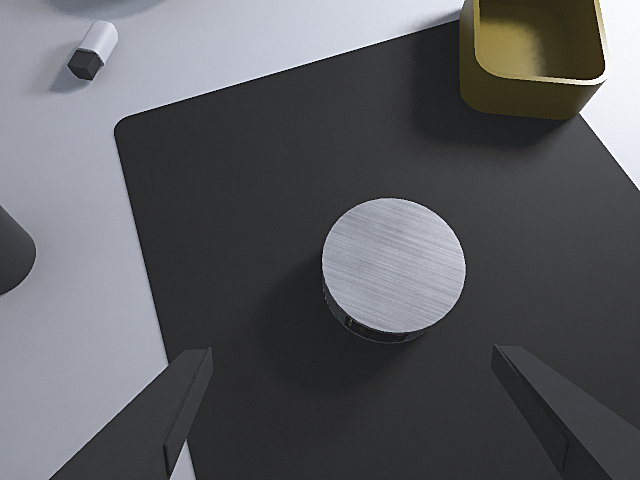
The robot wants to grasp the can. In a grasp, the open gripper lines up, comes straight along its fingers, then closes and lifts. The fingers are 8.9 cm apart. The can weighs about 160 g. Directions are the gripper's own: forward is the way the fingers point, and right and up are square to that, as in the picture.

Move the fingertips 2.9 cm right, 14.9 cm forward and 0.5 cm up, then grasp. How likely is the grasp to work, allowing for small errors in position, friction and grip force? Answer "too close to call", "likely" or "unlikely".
too close to call

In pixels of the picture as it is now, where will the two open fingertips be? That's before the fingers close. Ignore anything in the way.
(310, 223) and (447, 222)
